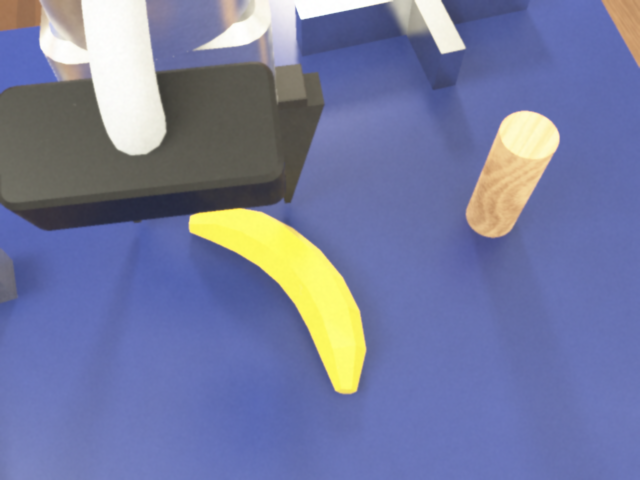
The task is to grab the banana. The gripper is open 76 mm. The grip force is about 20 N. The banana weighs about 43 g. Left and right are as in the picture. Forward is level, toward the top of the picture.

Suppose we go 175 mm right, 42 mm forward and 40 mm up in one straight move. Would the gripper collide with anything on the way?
No.
